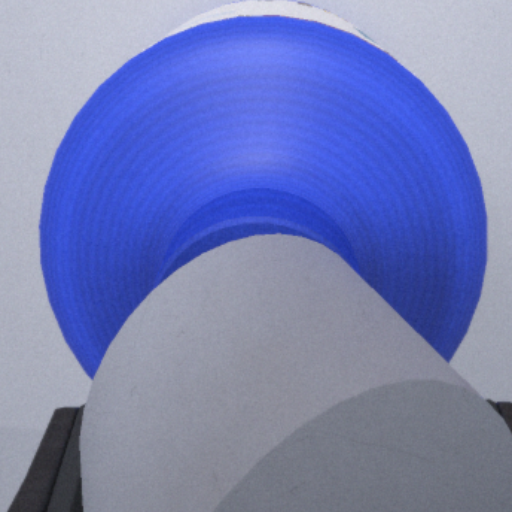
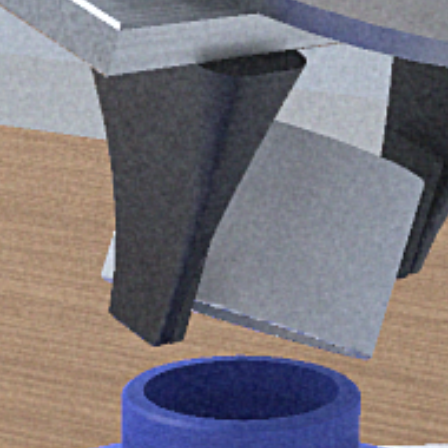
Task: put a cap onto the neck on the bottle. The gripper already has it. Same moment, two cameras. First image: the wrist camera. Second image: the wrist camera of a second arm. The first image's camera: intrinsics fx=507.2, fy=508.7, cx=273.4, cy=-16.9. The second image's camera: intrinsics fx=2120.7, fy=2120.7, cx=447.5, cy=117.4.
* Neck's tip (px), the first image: (257, 329)
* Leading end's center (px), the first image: (244, 388)
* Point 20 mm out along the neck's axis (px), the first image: (249, 481)
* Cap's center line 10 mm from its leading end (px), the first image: (280, 465)
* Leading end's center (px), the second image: (236, 319)
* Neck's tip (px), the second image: (241, 388)
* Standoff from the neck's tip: 9.5 mm
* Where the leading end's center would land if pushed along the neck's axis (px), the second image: (235, 390)
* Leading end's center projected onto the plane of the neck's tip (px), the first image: (249, 329)
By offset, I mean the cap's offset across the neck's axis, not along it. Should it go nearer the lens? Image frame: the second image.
No
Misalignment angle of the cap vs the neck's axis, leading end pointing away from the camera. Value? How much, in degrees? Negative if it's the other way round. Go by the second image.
-18
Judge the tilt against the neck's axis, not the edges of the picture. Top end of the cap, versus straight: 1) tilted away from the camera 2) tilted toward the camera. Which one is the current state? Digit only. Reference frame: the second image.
1
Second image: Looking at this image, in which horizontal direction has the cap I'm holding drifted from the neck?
To the left.
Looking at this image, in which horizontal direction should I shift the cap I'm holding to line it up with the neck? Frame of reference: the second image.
To the right.
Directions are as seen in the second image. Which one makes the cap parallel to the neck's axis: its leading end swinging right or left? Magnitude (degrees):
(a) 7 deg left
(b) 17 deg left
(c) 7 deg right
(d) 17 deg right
d
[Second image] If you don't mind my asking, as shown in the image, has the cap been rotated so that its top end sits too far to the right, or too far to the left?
Its top end sits 17° too far to the right.
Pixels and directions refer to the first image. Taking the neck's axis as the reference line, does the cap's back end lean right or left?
Right
